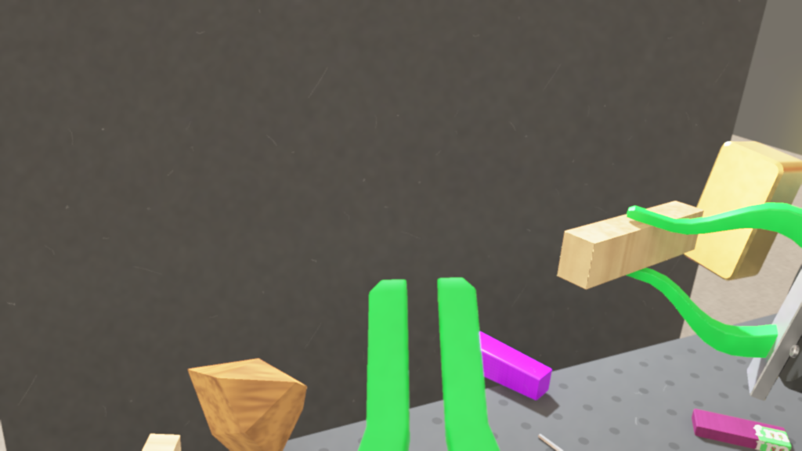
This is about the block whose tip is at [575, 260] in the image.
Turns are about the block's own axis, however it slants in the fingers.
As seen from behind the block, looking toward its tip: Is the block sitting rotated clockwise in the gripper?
yes
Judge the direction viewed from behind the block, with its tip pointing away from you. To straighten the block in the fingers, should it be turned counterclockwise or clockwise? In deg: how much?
10 degrees counterclockwise
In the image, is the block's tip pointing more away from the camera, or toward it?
toward
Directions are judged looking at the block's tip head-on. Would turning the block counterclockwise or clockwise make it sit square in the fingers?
clockwise
